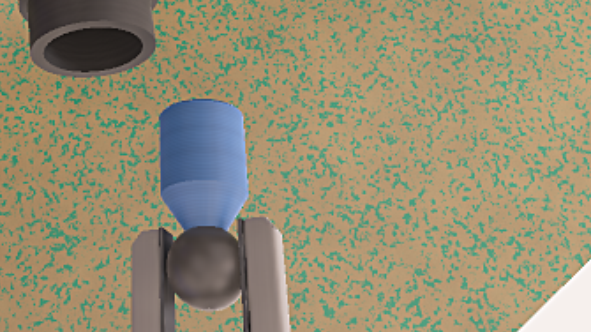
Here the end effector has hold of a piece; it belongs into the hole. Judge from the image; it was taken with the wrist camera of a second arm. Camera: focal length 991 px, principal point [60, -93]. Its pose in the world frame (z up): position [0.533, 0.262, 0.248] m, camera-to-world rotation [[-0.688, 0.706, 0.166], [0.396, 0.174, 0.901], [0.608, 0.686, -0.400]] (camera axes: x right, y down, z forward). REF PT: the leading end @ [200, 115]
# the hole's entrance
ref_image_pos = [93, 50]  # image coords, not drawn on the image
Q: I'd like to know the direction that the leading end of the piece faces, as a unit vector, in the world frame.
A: [-0.51, 0.40, -0.77]

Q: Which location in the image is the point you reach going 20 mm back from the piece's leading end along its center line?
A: [206, 237]

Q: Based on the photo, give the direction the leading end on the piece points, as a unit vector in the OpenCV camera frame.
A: [0.04, -0.81, 0.58]

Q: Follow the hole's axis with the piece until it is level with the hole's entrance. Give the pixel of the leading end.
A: [193, 69]

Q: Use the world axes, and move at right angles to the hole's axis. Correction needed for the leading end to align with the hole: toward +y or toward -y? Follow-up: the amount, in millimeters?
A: 15 mm -y

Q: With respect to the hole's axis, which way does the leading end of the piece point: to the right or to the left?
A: right

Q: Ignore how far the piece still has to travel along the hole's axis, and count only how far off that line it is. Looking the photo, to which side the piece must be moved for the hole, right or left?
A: Left

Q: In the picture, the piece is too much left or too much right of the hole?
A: Too much right

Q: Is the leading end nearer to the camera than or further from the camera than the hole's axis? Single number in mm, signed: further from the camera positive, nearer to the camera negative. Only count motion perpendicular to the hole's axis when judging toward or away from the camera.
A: 12

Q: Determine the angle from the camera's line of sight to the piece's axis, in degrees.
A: 66

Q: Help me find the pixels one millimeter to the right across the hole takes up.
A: 6.2

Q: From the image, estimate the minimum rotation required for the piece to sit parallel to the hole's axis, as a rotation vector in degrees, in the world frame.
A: [-4, -5, 0]

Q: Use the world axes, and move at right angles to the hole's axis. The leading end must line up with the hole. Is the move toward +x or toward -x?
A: +x

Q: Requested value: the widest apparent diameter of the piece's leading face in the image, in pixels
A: 77

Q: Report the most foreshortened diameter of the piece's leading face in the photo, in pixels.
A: 31

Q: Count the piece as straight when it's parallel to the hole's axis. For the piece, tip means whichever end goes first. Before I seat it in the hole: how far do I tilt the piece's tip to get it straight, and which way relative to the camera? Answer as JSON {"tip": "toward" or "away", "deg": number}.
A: {"tip": "toward", "deg": 2}

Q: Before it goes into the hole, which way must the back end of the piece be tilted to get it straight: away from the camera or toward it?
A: The back end must be tilted 2° away from the camera.

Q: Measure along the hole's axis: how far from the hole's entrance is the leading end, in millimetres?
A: 8 mm
